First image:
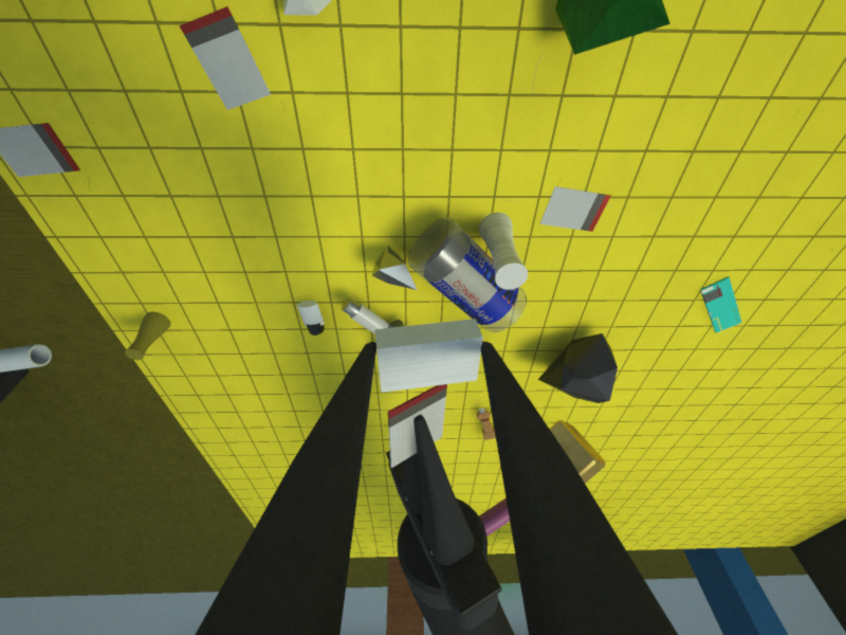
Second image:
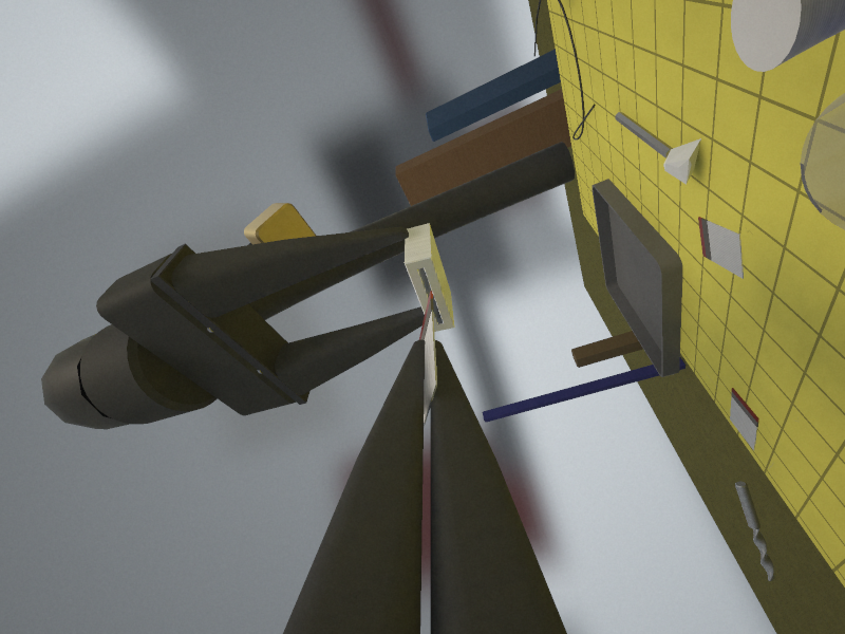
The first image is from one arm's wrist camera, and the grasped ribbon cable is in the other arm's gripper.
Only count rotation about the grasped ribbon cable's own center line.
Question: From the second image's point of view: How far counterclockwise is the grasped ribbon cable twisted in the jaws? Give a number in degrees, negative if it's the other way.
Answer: -8
